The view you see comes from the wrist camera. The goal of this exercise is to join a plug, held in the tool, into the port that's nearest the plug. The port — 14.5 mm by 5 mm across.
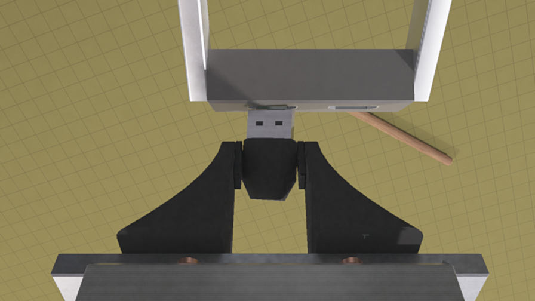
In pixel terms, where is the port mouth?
(272,107)
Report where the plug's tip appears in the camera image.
(272,110)
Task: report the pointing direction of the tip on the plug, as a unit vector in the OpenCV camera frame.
[0.05, -0.99, 0.13]
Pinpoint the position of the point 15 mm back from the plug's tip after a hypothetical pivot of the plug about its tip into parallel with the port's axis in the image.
(272,160)
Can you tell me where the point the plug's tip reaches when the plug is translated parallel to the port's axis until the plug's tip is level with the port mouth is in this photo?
(272,106)
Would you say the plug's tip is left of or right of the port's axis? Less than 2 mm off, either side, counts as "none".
none
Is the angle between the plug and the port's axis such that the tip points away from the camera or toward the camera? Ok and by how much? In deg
2 degrees away
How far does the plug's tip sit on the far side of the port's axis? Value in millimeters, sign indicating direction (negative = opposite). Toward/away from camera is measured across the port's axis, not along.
-1.5
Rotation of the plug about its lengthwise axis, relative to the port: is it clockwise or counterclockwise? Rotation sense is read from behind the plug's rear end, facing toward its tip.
counterclockwise
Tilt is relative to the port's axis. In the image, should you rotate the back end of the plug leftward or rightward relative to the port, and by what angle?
Rightward, 3°
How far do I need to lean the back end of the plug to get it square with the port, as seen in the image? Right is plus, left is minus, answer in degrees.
3°
